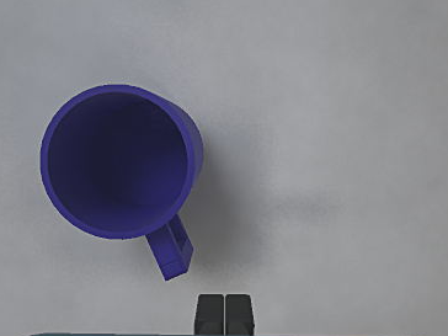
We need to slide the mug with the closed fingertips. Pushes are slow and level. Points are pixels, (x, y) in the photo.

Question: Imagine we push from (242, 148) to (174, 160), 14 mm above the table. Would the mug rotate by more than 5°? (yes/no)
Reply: no
